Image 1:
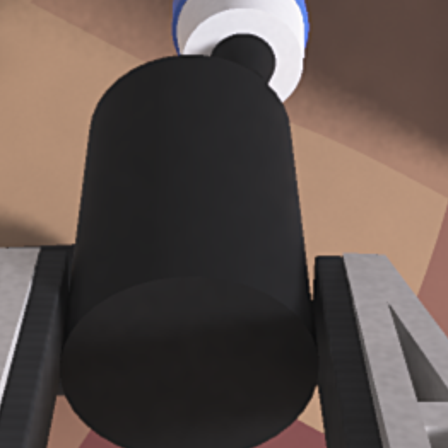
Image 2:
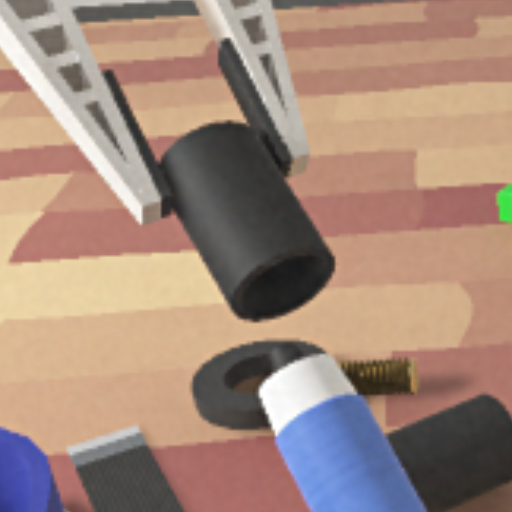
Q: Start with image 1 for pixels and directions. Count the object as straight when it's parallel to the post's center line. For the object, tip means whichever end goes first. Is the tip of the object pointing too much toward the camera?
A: Yes
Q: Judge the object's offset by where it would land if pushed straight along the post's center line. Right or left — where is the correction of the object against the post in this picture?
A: Right
